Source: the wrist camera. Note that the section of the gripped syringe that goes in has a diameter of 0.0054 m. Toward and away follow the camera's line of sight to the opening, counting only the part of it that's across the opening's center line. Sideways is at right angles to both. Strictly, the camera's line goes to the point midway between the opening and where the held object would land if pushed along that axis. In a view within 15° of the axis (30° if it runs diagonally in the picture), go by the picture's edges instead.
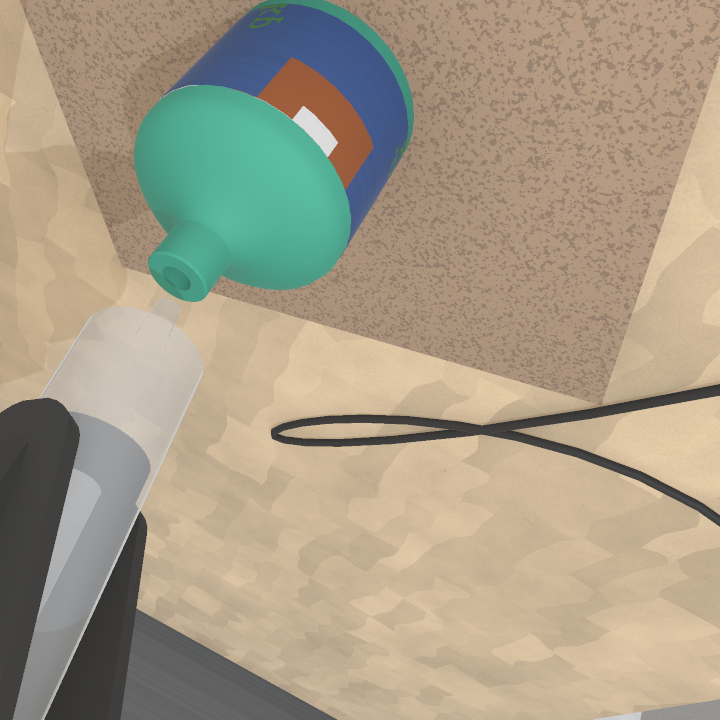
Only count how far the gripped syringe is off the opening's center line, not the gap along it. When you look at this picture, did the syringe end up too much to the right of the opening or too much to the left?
right
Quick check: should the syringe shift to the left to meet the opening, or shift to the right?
It should shift to the left.
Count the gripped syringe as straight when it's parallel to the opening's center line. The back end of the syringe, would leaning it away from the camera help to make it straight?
Yes
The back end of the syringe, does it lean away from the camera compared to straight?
No
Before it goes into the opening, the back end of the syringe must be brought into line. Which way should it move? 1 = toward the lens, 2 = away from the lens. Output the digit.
2
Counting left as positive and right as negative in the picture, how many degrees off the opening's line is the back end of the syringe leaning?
-7°
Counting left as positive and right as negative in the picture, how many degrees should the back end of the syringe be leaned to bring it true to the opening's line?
7°
